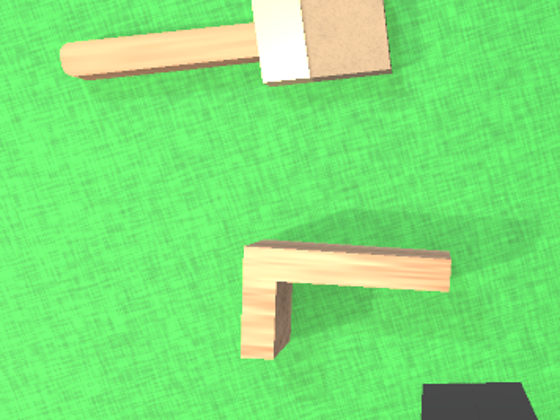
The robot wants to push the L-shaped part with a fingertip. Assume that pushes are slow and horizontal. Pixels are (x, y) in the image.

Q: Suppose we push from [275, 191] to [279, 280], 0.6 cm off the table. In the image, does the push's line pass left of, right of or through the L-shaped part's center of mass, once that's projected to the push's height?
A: Left of it

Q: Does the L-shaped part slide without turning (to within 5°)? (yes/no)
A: no
